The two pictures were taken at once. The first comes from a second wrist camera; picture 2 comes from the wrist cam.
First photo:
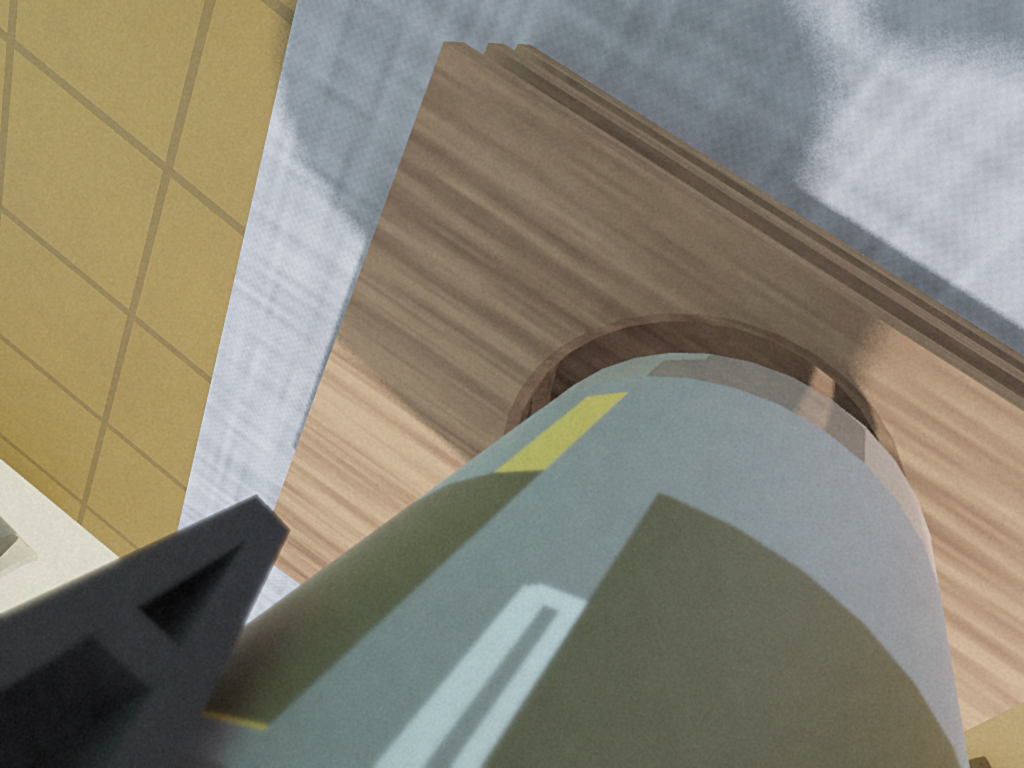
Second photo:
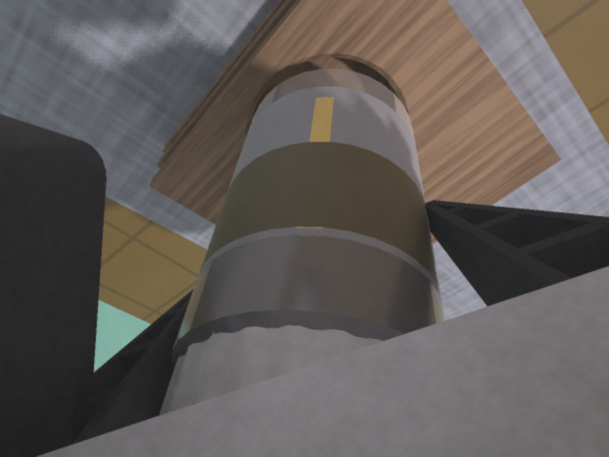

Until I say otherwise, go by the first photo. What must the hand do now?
Swing the held jar's rear end 7° right and 7° farther from the camera, pivoting on its leading end. Shift the held jar 3.9 mm left and 1.9 mm farther from the camera. Then push it straight in.
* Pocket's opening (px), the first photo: (681, 498)
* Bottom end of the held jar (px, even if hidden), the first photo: (696, 543)
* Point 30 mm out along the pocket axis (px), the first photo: (646, 626)
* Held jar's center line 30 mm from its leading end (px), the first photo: (636, 673)
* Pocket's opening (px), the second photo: (327, 137)
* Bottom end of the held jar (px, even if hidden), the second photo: (330, 144)
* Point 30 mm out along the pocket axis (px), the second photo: (336, 180)
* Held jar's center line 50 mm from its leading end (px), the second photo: (322, 242)
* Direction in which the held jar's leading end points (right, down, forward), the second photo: [0.10, -0.72, 0.69]
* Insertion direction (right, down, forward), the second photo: [-0.06, -0.68, 0.73]
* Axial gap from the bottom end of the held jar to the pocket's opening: 12.7 mm
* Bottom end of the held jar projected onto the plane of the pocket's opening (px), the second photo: (327, 128)
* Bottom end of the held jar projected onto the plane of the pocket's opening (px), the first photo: (706, 496)
